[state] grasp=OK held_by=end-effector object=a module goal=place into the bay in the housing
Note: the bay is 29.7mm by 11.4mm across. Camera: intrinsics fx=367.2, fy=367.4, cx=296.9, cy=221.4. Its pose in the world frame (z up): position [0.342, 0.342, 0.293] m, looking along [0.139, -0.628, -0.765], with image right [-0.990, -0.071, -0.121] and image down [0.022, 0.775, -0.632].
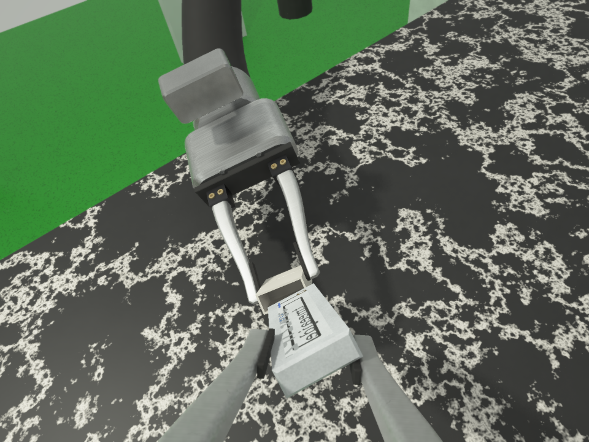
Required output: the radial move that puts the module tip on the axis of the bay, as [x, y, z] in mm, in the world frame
[10.1, 2.4, -1.5]

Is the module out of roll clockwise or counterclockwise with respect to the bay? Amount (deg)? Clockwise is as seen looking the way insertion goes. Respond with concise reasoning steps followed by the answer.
Across its tip, its midline runs from (273, 314) to (315, 292)
Matched to the bay, that would run from (273, 312) to (316, 293)
So it's rolled about 4° counterclockwise
Answer: 4° counterclockwise

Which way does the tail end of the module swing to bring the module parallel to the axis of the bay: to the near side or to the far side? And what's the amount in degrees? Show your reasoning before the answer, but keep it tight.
Tip at (294, 303)
50 mm back along its center line: (305, 329)
If it were straight, that would be at (285, 337)
The difference has a component of 13.4 px to the near side
At about 2.23 px/mm, that's 13.4 / 2.23 = 6.0 mm
Its tail end leans asin(6.0 / 50) = 7° that way, so its tip points to the far side
Answer: 7° to the far side

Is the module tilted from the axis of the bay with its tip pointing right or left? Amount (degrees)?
8° left

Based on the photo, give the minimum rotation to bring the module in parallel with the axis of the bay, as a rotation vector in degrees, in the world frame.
[-4, 7, -7]

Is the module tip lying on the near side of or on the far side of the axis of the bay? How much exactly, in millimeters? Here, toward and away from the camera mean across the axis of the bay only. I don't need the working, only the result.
6.1 mm to the near side

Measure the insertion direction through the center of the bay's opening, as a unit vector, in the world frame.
[0.06, -0.69, -0.72]

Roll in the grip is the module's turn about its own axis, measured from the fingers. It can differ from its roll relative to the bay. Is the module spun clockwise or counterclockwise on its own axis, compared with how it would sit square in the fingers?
counterclockwise

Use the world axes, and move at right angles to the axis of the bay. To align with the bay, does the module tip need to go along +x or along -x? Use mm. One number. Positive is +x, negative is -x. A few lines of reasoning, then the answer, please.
Move right ≈ -8.5 mm, along [-0.93, 0.22, -0.29]
Move to the far side ≈ 6.1 mm, along [0.35, 0.69, -0.63]
x: -8.5 × -0.93 + 6.1 × 0.35 = 10.0 mm
Answer: 10.0
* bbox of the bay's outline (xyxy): [257, 279, 307, 312]
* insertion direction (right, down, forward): [0.08, -0.08, 0.99]
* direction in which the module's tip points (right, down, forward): [-0.10, -0.01, 1.00]
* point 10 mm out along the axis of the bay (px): (280, 300)
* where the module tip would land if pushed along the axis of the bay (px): (298, 291)
